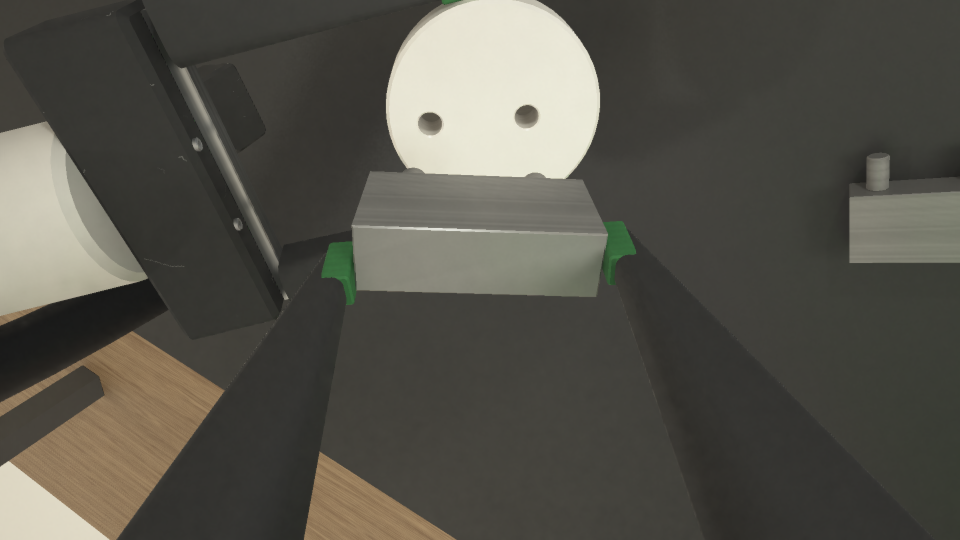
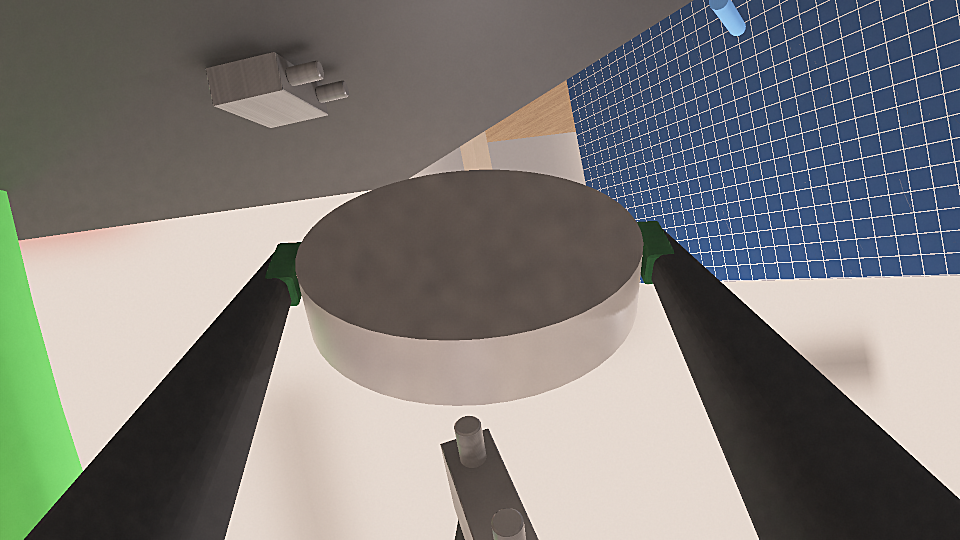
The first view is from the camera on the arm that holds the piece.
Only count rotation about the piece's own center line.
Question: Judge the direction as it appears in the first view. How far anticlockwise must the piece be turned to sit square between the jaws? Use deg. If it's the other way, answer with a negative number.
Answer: 7

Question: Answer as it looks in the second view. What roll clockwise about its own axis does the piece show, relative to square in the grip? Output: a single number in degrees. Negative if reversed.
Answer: -7

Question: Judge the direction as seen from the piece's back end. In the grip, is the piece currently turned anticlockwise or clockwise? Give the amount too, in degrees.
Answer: 7° clockwise
